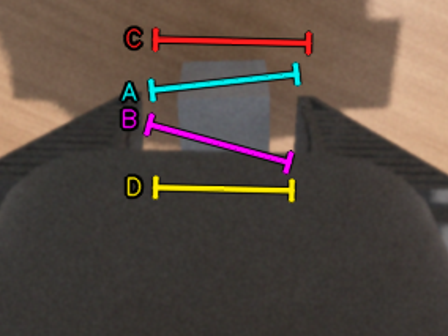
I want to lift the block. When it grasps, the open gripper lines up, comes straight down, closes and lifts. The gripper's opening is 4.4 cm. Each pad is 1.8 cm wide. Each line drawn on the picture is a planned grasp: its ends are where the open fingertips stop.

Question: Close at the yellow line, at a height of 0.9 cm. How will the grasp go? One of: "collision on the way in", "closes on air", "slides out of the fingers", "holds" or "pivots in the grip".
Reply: closes on air
